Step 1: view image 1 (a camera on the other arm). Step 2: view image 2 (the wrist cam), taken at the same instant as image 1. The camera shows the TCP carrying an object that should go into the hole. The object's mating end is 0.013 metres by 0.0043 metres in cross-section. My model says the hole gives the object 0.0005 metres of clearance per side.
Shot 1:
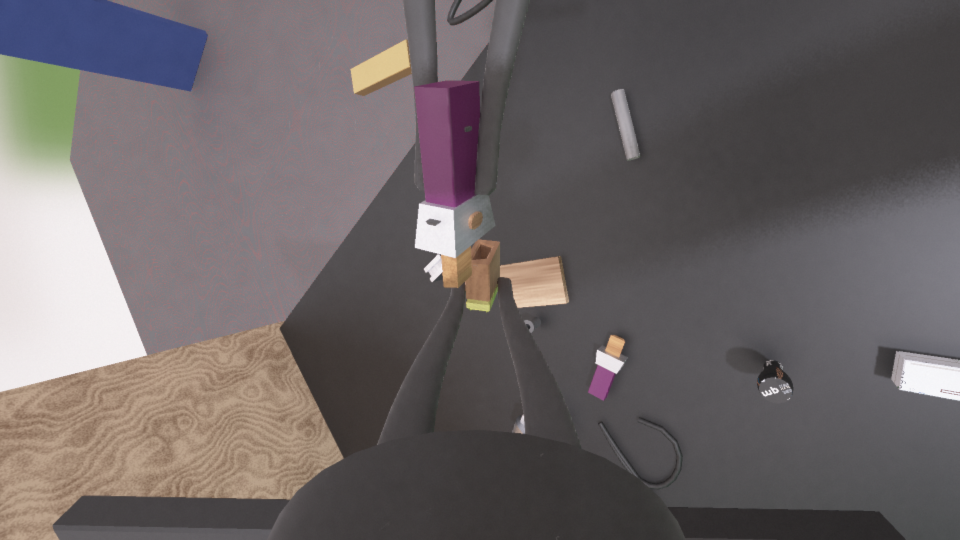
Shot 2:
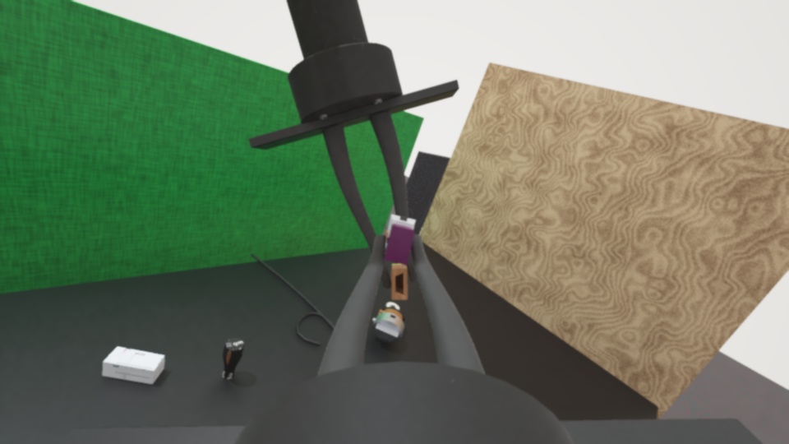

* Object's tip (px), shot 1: (459, 280)
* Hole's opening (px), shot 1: (482, 251)
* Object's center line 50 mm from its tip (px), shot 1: (450, 125)
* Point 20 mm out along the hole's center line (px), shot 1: (481, 205)
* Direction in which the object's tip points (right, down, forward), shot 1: [0.03, 0.86, 0.51]
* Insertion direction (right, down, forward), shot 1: [0.02, 0.85, 0.52]
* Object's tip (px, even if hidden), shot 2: (398, 236)
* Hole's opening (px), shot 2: (399, 284)
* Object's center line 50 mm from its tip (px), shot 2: (399, 243)
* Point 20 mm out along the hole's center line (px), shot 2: (399, 291)
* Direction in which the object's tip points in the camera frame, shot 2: [0.00, -0.03, 1.00]
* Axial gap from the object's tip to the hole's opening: 5.9 mm
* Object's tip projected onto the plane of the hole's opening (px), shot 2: (398, 235)
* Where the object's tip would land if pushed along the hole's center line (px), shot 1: (460, 294)

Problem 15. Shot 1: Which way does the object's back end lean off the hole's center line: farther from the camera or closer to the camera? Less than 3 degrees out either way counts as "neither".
neither

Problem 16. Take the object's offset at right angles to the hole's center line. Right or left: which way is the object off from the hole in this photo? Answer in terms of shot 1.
It's off to the left.

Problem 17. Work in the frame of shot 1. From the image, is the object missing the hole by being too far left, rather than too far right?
Yes

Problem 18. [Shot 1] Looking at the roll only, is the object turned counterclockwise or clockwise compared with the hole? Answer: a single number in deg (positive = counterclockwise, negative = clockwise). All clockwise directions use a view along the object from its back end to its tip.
-15

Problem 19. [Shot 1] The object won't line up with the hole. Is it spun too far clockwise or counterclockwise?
It's spun 15° too far clockwise.

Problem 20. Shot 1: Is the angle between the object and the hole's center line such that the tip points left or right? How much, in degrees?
0 degrees

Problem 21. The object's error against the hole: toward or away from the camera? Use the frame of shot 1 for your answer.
Toward

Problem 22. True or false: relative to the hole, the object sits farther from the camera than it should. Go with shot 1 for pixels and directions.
False

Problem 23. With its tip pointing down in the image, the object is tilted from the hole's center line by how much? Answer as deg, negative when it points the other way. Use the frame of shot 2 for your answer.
-1
